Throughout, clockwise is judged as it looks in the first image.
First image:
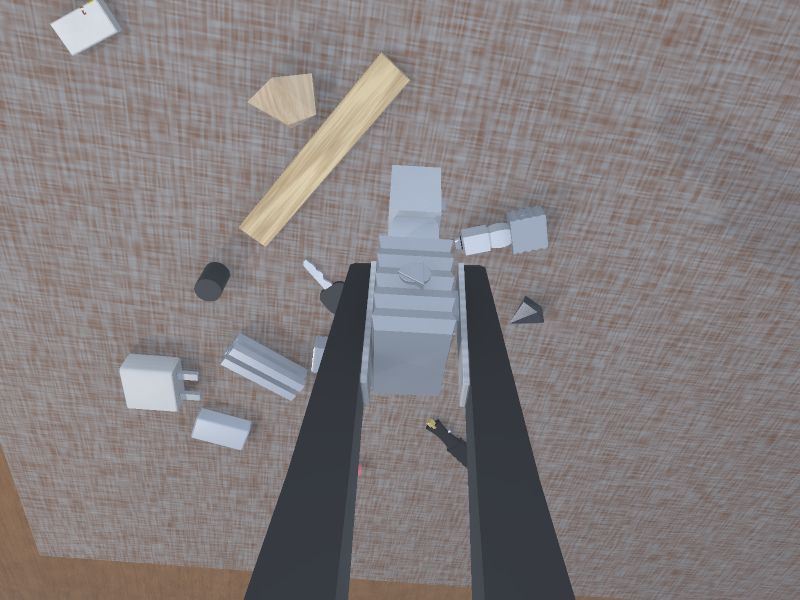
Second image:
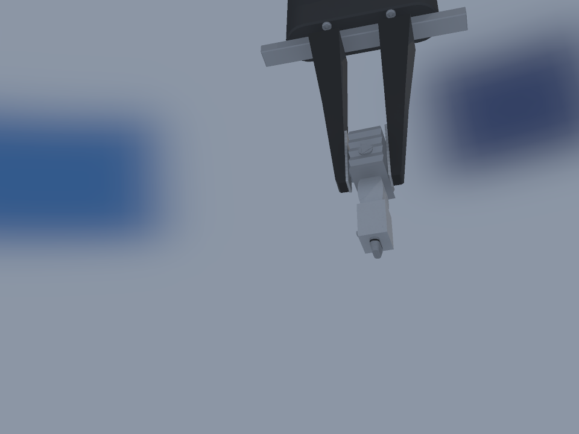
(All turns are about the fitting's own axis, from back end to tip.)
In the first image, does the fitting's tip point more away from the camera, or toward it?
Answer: Away
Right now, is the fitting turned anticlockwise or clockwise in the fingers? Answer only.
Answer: Clockwise
